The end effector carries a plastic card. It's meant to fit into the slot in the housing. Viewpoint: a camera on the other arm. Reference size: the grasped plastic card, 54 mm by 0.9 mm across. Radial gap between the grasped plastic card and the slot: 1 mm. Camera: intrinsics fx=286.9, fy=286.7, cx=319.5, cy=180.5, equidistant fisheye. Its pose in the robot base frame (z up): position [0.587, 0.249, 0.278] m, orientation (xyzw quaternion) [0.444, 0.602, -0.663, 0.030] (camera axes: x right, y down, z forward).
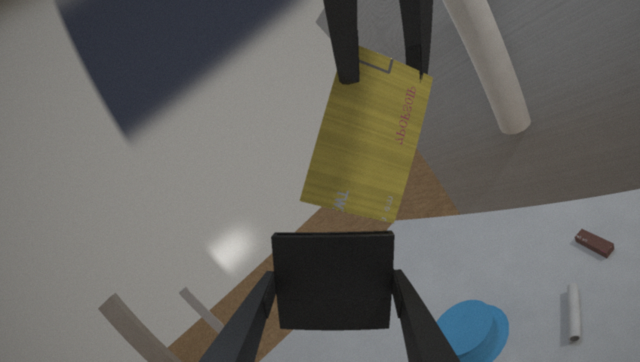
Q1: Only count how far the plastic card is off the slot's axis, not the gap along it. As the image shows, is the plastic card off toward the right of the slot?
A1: Yes
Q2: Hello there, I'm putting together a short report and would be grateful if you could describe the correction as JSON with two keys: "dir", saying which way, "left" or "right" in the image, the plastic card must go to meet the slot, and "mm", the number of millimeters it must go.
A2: {"dir": "left", "mm": 8.7}
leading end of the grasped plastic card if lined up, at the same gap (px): (332, 217)
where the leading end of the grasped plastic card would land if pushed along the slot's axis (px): (349, 228)
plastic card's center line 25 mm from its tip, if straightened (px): (348, 165)
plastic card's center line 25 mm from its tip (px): (362, 167)
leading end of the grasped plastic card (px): (349, 213)
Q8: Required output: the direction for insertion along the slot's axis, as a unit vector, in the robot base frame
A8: [0.49, -0.34, -0.80]
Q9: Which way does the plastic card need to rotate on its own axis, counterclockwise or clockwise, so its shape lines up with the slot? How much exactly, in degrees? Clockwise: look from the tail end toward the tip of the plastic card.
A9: 15 degrees clockwise
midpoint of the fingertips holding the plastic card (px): (385, 86)
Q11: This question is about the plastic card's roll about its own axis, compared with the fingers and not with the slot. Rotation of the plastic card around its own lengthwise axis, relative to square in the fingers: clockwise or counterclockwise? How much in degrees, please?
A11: 15 degrees clockwise
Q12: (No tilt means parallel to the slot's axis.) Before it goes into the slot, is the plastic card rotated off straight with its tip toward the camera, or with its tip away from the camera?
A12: It's rotated with its tip toward the camera.
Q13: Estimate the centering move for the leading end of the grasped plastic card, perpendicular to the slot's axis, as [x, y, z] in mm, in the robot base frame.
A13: [11.2, 2.3, 5.9]
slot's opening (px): (332, 234)
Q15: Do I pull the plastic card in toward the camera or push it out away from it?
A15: Pull it in toward the camera, 9.5 mm.
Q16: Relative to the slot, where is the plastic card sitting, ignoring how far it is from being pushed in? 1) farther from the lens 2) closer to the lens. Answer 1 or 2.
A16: 1
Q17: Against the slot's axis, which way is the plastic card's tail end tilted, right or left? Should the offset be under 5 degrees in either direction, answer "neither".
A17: right
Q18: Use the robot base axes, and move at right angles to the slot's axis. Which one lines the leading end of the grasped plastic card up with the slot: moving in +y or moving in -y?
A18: +y
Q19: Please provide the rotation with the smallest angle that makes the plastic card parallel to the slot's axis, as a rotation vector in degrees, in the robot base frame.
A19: [10, 15, 0]
